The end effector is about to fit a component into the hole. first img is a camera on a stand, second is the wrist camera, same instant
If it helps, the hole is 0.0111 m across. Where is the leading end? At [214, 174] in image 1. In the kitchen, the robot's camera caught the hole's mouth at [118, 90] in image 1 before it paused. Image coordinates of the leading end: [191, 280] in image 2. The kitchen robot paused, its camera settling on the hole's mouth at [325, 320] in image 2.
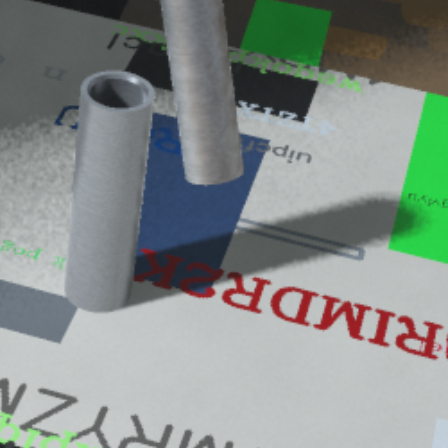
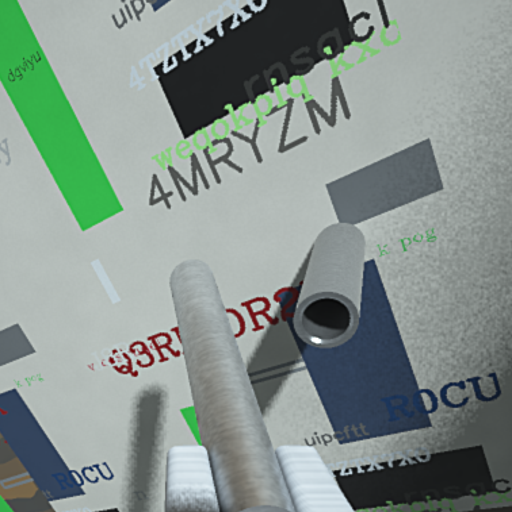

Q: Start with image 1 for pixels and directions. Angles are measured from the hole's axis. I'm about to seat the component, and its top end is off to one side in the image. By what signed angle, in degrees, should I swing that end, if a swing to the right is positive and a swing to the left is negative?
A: 15°
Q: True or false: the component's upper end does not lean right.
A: true
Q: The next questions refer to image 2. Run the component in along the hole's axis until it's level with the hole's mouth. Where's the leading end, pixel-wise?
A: [193, 277]
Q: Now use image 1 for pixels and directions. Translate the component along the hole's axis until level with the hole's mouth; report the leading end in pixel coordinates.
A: [213, 183]
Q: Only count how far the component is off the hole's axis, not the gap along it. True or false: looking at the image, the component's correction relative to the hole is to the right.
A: False
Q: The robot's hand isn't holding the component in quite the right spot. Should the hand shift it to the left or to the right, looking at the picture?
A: It should shift it to the left.
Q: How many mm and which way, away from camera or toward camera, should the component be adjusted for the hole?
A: 27.0 mm away from the camera.
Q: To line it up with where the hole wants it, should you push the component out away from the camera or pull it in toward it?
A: Push out
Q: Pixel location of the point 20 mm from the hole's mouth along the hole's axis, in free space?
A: [126, 4]
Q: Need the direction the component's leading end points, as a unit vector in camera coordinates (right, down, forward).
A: [0.14, 0.93, 0.33]
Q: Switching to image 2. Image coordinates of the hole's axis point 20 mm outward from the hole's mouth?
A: [318, 360]
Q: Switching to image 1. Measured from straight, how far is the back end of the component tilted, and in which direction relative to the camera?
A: 16°, away from the camera
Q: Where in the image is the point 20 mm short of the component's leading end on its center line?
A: [200, 70]
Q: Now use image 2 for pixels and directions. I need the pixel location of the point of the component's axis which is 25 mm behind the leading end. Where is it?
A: [204, 329]
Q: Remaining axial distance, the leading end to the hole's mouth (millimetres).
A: 2.1 mm
